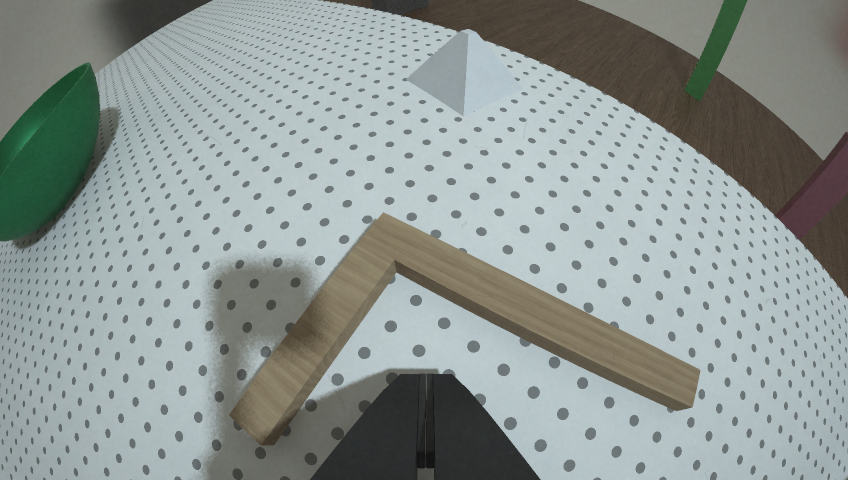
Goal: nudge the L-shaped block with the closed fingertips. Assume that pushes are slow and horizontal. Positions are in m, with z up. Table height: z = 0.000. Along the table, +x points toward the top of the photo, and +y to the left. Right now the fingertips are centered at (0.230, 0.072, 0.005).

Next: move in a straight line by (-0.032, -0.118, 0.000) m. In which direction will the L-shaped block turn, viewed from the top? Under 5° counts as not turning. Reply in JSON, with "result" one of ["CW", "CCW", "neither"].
{"result": "neither"}
